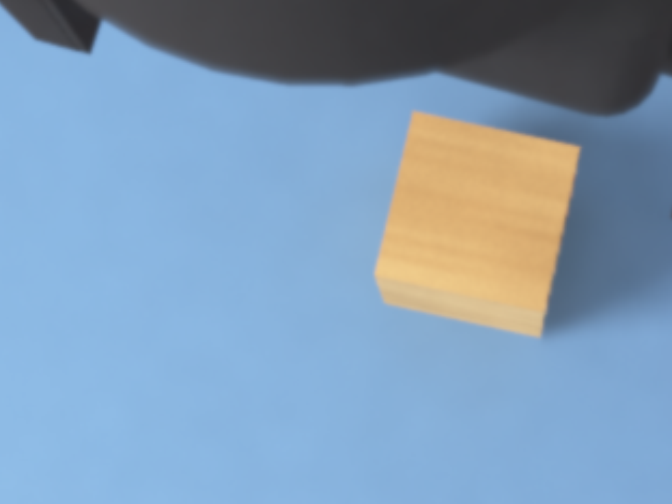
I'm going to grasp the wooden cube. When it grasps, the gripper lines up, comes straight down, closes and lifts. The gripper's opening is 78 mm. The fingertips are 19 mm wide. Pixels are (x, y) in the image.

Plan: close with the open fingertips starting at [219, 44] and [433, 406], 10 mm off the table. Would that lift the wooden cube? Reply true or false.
false
